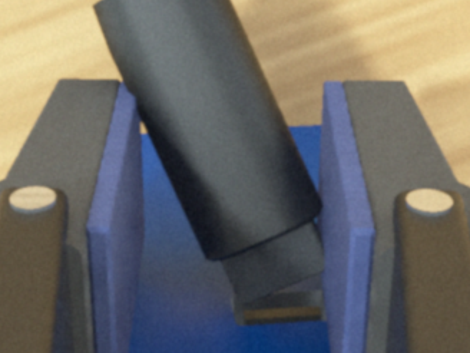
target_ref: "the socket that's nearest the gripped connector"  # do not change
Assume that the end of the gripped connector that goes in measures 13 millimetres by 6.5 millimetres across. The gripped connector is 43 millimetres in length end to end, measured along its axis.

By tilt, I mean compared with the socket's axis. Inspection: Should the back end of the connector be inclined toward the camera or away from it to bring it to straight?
The back end should be inclined 20° toward the camera.
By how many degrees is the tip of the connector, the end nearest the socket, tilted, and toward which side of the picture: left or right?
26° to the right
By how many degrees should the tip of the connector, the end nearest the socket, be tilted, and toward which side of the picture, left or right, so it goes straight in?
26° to the left
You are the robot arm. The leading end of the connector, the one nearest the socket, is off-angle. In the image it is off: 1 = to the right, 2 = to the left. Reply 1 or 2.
1
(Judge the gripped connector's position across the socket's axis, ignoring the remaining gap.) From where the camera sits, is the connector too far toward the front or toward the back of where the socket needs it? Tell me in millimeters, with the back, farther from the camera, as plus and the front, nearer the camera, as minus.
-0.6 mm
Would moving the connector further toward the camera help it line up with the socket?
No
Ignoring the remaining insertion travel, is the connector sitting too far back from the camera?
No.
